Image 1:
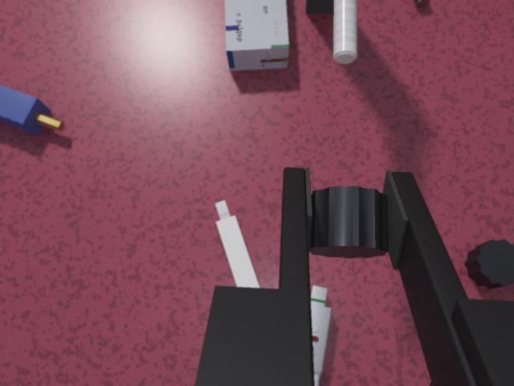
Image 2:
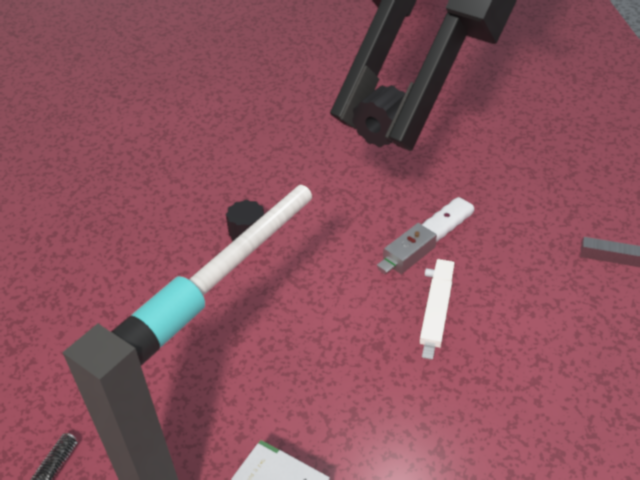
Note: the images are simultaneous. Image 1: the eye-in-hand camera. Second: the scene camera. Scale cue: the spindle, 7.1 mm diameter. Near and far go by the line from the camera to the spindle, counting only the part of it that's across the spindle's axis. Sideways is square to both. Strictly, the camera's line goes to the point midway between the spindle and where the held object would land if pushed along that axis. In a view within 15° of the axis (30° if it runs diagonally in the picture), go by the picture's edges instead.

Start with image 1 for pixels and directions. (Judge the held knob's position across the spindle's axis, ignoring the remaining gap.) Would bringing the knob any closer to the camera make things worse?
Yes
